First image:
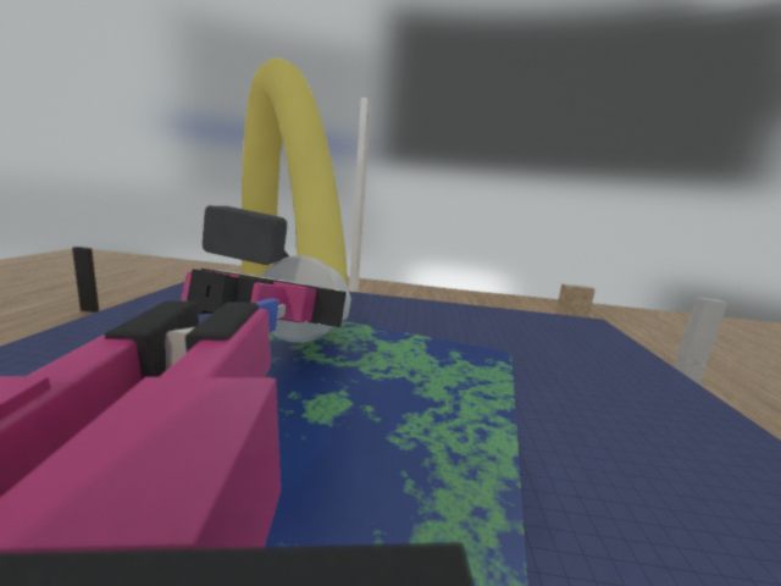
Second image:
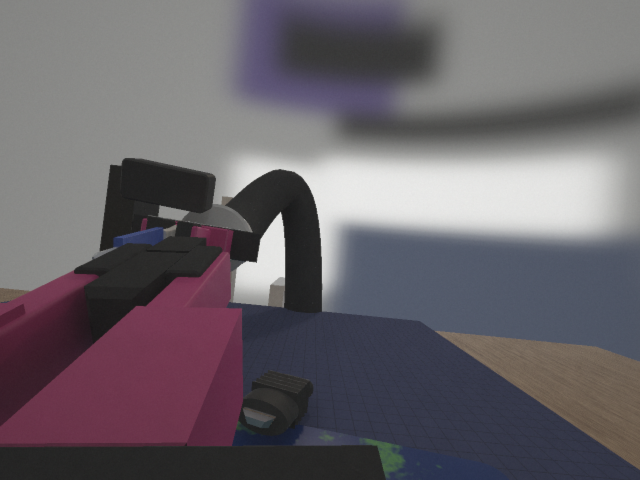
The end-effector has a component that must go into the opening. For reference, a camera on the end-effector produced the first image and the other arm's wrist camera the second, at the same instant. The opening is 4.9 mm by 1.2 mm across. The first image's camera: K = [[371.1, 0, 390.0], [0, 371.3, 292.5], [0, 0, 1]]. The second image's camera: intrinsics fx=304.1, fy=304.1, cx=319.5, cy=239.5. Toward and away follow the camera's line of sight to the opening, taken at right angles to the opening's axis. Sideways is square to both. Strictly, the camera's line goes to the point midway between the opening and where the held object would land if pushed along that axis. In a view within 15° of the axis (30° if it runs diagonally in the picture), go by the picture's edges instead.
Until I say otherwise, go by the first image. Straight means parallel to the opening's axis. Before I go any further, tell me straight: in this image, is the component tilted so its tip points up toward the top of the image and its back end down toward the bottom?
Yes

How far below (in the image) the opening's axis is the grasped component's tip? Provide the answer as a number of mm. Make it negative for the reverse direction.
6.6

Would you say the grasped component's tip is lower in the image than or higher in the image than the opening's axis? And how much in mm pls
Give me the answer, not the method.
Lower, 6.6 mm

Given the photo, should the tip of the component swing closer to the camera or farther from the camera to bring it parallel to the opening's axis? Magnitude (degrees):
Farther, 1°

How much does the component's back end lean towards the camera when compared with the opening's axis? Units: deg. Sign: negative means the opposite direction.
-1

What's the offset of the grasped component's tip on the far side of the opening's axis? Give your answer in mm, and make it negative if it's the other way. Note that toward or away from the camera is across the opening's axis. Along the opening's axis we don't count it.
-31.5

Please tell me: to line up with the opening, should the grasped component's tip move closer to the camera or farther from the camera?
Farther
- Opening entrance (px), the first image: [207, 291]
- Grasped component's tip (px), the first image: [284, 309]
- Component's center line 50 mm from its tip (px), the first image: [228, 332]
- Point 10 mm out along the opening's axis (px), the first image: [194, 290]
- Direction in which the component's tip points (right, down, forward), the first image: [0.01, -0.08, 1.00]
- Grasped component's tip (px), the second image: [93, 260]
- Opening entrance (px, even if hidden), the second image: [189, 259]
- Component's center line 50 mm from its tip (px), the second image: [160, 238]
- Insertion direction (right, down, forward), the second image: [0.05, 0.26, -0.96]
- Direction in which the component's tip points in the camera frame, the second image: [0.06, 0.16, -0.99]
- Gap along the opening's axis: 0.7 mm
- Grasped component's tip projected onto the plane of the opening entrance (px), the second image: [91, 261]
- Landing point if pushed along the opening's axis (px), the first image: [285, 309]

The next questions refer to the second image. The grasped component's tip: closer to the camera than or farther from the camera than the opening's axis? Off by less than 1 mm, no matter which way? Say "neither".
Farther

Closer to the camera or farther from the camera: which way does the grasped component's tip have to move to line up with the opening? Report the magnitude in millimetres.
Closer, 27.7 mm
